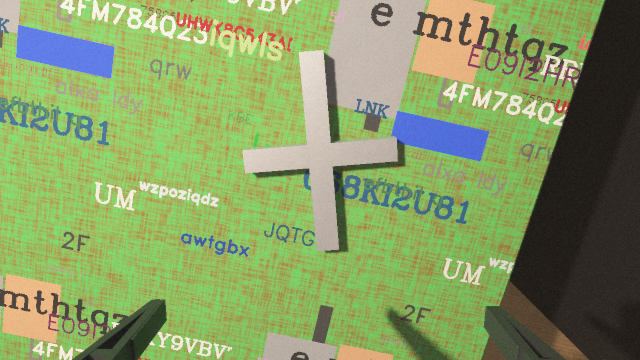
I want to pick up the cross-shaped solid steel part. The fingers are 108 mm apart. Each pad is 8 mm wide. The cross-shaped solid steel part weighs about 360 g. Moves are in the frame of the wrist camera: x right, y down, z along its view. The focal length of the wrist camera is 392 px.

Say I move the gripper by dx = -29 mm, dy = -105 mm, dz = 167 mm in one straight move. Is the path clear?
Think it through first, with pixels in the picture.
Path of the gripper's tip: [324, 313] to [284, 101]
Height above the table: 162 mm to -22 mm
After 176 mm, a finger hits the table at [363, 108].
Answer: No

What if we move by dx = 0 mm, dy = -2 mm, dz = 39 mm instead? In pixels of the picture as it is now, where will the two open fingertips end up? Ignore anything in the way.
[201, 276] and [446, 281]

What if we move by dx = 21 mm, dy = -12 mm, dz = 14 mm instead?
[235, 264] and [524, 270]

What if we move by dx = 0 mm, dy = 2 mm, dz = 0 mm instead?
[166, 315] and [484, 321]
